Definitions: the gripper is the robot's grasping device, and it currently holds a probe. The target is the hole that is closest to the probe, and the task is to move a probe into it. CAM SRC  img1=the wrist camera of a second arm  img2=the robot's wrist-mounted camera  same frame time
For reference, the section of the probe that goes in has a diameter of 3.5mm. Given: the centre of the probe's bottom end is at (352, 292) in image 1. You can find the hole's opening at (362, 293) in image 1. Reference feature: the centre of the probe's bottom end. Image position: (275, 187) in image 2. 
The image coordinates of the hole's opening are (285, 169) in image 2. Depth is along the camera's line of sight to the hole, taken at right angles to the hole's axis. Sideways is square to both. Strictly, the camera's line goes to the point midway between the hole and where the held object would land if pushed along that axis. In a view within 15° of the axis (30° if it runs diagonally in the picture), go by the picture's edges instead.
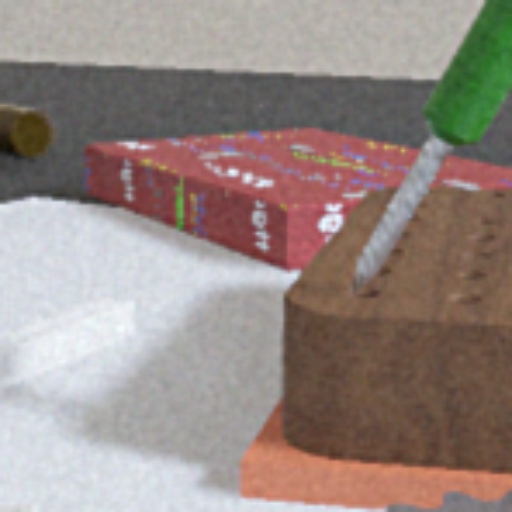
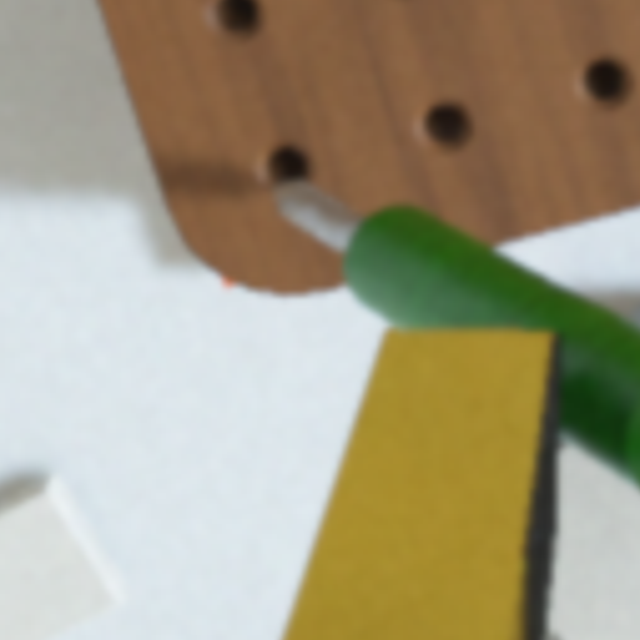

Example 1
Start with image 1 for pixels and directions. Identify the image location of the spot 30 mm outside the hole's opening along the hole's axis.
(366, 88)

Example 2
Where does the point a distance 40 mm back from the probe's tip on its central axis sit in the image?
(492, 54)

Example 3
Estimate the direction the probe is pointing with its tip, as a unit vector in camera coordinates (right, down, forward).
[-0.45, 0.81, 0.37]

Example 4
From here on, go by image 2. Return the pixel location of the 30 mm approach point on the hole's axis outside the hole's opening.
(224, 280)

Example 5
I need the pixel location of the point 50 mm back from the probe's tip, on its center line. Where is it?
(509, 327)

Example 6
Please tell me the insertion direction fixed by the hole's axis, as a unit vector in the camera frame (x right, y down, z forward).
[0.03, -0.19, 0.98]

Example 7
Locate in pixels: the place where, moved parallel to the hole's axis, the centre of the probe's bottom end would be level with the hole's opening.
(276, 187)

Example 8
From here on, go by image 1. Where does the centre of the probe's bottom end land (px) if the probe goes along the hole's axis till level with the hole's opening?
(352, 294)

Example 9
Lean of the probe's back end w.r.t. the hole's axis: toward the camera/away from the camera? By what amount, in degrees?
toward, 9°

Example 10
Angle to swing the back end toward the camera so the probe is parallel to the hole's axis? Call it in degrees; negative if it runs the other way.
-9

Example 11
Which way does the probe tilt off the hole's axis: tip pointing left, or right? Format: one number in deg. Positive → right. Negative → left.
-27

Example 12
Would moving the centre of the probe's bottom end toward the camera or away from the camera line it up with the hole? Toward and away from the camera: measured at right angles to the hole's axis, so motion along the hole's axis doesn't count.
away

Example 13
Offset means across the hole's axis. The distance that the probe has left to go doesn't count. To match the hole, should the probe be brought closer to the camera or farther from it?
Farther
